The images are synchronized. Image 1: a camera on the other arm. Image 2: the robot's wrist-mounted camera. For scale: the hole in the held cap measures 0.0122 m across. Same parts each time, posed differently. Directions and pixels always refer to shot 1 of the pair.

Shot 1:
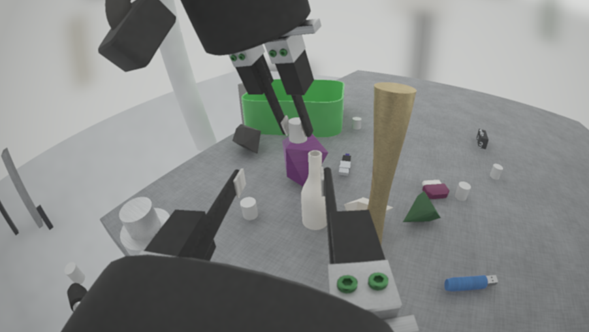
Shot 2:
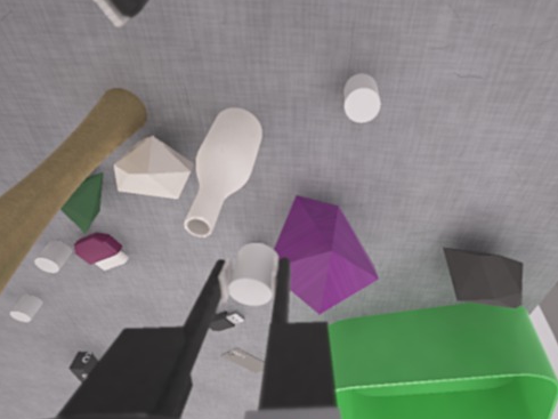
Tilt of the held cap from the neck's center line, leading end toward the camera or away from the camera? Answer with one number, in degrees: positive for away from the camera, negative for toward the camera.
1
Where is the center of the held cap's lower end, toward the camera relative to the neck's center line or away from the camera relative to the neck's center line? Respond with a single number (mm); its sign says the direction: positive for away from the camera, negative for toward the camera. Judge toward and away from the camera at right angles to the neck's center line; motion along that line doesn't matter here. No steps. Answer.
21.9
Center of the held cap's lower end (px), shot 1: (298, 139)
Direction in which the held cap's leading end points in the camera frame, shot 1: [-0.02, 0.87, 0.49]
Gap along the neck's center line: 2.9 mm

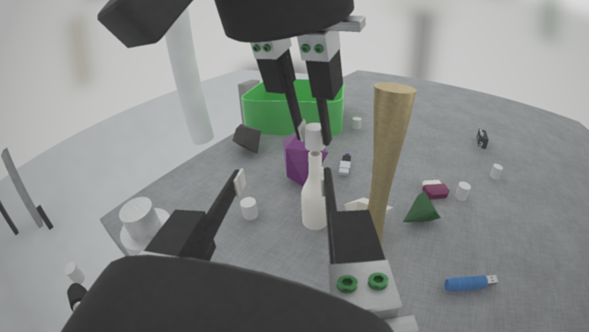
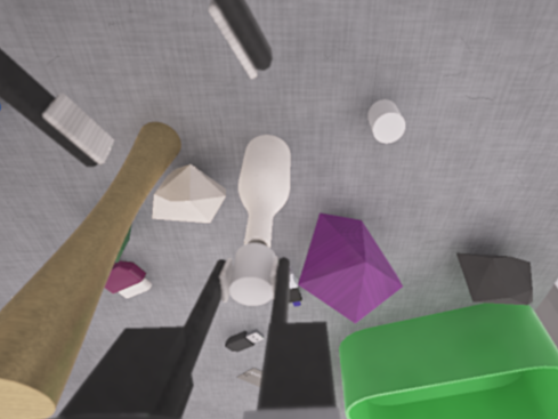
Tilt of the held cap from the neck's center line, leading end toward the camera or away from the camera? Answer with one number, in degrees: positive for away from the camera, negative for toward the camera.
0
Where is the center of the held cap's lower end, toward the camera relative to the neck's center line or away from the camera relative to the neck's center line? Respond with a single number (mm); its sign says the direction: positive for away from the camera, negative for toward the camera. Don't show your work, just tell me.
0.0
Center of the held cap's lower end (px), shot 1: (315, 146)
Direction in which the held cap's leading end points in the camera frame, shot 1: [-0.01, 0.88, 0.48]
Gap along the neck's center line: 6.3 mm

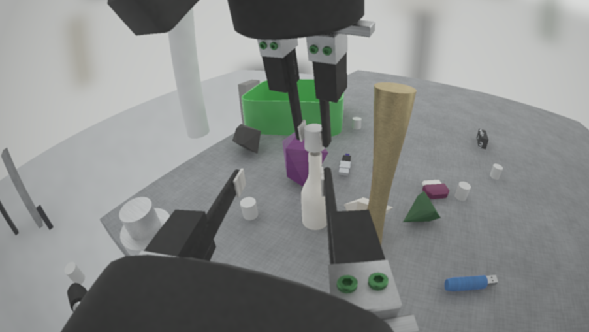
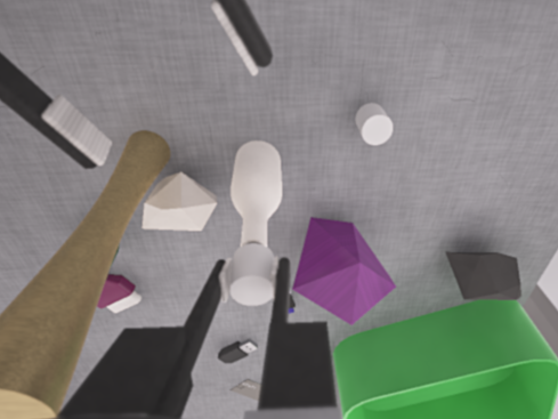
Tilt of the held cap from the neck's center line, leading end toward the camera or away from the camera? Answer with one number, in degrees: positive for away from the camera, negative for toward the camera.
0
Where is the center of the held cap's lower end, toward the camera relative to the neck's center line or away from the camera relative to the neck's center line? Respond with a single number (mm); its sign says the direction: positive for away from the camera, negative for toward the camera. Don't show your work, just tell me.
-0.1
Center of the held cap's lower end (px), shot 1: (314, 147)
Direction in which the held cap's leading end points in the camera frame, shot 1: [0.00, 0.88, 0.48]
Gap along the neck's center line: 5.5 mm
